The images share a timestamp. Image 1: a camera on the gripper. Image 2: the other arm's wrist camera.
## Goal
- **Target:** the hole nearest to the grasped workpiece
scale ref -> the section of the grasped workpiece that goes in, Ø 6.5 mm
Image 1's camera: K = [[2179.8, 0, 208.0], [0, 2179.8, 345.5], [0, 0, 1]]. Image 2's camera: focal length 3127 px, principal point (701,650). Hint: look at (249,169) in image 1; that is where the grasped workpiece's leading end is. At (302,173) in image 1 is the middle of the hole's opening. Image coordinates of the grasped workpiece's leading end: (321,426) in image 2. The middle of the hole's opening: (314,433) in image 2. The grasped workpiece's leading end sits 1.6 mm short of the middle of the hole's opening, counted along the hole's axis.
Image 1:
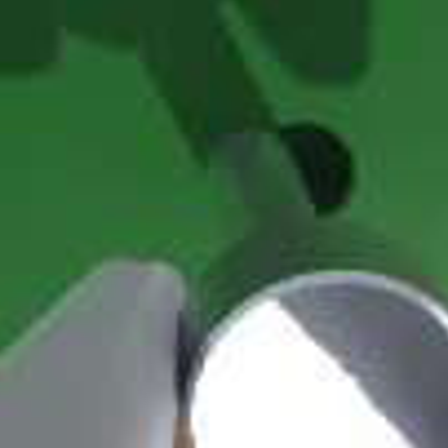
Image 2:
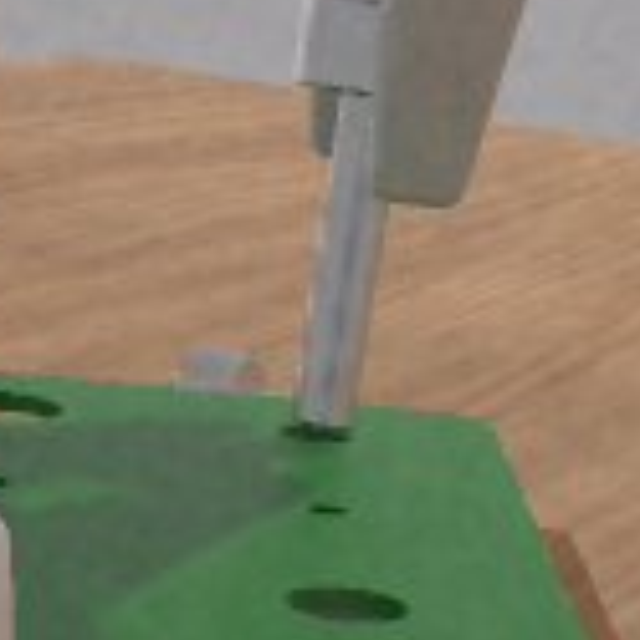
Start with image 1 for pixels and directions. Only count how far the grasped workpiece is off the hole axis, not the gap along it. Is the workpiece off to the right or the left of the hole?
It's off to the left.

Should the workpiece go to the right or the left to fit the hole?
It should go to the right.

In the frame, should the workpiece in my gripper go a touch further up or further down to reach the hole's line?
down

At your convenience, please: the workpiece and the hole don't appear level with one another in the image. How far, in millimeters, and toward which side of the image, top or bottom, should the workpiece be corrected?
Toward the bottom, 0.7 mm

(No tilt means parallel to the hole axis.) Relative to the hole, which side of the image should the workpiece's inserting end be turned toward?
Right

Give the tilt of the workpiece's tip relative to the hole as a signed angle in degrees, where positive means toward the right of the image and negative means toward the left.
-5°

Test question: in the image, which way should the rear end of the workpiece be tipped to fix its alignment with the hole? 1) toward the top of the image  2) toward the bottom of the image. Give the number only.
1

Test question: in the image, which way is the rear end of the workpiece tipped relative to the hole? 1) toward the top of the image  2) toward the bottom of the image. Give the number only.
2

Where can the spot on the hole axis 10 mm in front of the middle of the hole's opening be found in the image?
(308,205)

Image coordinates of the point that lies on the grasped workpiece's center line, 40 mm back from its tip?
(327,394)

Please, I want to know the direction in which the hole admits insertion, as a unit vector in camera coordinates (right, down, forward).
[0.00, -0.30, 0.96]

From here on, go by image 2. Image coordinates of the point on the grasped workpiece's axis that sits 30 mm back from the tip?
(368,133)

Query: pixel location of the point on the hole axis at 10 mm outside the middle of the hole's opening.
(323,338)

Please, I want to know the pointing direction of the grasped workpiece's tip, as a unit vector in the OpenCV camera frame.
[-0.18, 0.97, 0.15]

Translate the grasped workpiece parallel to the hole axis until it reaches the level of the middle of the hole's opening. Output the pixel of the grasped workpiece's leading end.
(319,442)

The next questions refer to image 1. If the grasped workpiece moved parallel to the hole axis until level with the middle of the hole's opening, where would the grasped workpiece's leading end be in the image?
(249,164)
